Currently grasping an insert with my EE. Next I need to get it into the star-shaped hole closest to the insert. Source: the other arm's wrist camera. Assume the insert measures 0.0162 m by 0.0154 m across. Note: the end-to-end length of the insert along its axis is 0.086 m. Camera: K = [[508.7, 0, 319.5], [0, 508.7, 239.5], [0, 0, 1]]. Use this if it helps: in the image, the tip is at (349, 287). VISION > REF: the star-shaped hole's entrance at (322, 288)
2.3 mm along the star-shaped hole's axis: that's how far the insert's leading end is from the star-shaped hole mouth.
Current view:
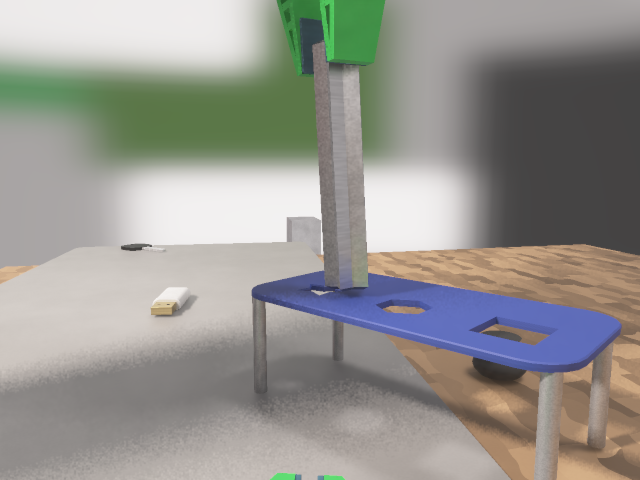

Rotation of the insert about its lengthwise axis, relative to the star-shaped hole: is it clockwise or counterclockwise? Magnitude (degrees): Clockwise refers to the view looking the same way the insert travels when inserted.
17° clockwise
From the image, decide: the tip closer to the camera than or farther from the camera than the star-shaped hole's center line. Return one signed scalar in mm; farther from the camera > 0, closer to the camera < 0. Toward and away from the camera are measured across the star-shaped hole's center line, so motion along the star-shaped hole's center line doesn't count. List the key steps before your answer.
Tip at (349, 287), star-shaped hole at (322, 288)
Gap along the axis ≈ 2.3 mm
Pushed straight in, it lands at (349, 294)
Its miss has a component of 5.2 px closer to the camera
Scale that way ≈ 0.66 px/mm
Offset = 5.2 / 0.66 = 7.9 mm
Answer: -7.9
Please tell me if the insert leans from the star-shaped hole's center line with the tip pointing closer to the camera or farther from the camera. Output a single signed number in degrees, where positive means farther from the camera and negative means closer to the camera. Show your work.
If it were straight, the insert would be seen about 77° from end-on
It's seen about 79° from end-on
Its rear end leans 79 - 77 = 2° farther from the camera, so its tip points closer to the camera
Answer: -2
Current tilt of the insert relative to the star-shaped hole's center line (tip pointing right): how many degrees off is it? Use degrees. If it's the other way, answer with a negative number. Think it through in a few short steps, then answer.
Tip at (349, 287)
50 mm back along its center line: (342, 145)
If it were straight, that would be at (349, 144)
The difference has a component of 7.4 px left
At about 2.91 px/mm, that's 7.4 / 2.91 = 2.5 mm
Its rear end leans asin(2.5 / 50) = 3° that way, so its tip points right
Answer: +3
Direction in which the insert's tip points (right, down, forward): [0.05, 0.99, 0.09]
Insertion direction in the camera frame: [0.00, 0.99, 0.14]
